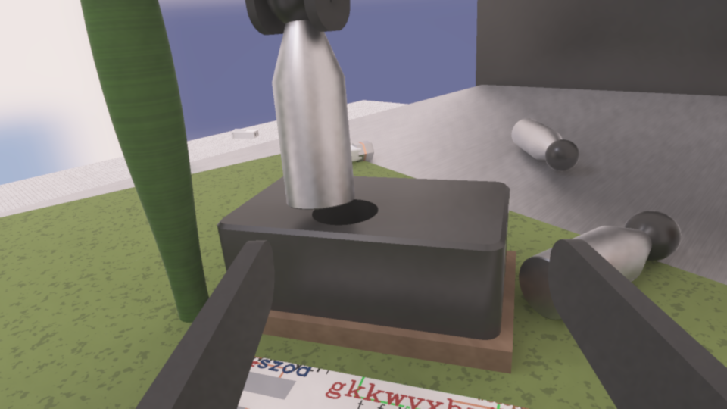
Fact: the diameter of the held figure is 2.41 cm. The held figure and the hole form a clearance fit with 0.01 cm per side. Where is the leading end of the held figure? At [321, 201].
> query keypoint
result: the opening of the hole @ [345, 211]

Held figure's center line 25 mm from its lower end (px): [313, 129]
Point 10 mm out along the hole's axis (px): [342, 185]
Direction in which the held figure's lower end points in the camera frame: [0.08, 0.97, 0.24]
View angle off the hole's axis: 68 deg
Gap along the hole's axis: 6.0 mm
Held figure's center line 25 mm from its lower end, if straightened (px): [313, 131]
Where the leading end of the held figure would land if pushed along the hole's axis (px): [322, 216]
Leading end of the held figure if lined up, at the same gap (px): [343, 196]
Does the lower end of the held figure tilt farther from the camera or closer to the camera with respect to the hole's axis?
Closer
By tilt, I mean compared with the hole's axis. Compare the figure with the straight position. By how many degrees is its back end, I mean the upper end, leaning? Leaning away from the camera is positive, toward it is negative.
+8°
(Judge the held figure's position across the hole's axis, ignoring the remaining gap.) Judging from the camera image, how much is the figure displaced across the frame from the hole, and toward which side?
8.2 mm toward the left
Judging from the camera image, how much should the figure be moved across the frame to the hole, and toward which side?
8.2 mm toward the right
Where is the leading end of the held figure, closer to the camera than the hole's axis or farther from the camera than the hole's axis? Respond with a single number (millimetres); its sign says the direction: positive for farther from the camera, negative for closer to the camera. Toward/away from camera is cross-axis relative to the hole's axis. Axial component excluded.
-2.8
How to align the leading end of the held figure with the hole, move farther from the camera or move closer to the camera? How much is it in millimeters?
2.8 mm farther
